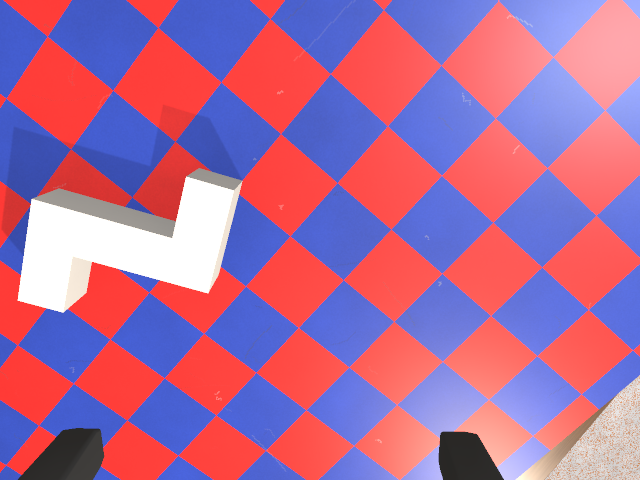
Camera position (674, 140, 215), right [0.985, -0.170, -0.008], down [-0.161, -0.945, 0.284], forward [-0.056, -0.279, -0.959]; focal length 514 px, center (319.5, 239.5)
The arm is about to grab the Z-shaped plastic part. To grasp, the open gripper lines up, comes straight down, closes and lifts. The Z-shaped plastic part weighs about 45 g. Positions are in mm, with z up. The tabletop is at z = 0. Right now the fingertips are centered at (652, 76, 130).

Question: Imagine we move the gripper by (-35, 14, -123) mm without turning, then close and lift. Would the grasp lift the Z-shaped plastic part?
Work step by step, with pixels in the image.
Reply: Open fingertips: (132, 233) and (289, 235)
Their height above the table: 7 mm
Way in: a finger hits the Z-shaped plastic part at (106, 235).
Answer: No.

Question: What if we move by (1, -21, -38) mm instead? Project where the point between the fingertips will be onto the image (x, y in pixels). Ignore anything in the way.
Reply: (301, 415)

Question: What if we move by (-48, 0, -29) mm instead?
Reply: (98, 394)

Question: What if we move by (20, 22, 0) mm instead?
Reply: (356, 330)

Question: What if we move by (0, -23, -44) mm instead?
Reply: (301, 411)

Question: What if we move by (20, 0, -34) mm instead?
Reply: (360, 346)
